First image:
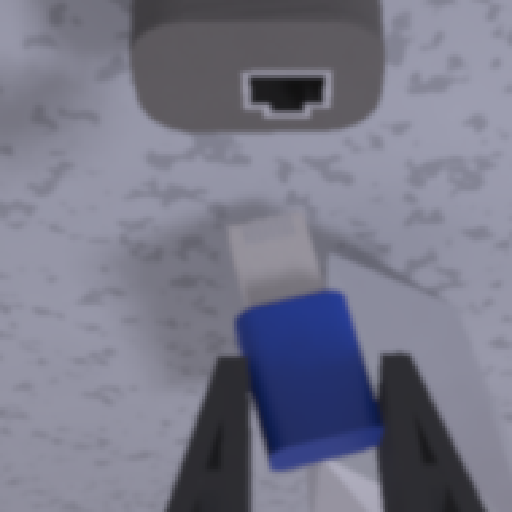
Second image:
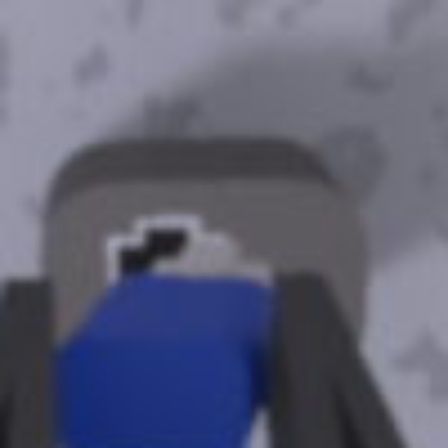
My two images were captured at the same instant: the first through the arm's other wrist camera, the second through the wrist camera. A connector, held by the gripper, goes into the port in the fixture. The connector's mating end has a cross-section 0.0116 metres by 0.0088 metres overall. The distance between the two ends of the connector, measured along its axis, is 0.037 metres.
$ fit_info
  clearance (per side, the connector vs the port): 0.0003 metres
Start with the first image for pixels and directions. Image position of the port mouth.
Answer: (287, 90)
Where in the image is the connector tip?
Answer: (265, 228)
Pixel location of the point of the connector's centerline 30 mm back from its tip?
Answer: (314, 403)
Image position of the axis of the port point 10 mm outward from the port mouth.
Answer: (288, 143)
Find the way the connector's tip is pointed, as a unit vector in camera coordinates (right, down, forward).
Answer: [-0.26, -0.91, 0.32]
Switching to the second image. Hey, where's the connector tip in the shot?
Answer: (215, 290)
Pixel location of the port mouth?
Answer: (168, 273)
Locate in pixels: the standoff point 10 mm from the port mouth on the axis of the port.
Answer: (172, 296)
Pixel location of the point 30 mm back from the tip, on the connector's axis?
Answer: (164, 378)
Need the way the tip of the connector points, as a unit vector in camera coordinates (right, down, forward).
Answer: [0.17, -0.30, 0.94]
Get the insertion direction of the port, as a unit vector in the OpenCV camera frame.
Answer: [-0.05, -0.31, 0.95]
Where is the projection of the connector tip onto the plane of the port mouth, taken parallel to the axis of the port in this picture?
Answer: (201, 238)
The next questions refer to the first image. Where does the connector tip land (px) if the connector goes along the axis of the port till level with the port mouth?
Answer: (262, 107)
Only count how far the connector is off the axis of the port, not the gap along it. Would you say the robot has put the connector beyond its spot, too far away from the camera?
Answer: Yes
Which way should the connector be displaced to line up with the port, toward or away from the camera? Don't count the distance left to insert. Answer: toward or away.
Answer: toward
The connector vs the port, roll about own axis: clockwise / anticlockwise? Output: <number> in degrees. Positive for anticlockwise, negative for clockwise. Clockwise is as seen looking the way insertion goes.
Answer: -1
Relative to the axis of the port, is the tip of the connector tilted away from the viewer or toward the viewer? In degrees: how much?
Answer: toward, 1°
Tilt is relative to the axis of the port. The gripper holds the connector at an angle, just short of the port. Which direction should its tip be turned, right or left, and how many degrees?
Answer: Right, 13 degrees
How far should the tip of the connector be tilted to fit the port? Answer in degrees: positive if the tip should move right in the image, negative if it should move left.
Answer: +13°
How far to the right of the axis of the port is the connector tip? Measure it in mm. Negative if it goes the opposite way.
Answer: -4.0
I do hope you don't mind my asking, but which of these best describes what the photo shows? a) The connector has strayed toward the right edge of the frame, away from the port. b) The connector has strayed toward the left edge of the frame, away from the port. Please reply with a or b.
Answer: b
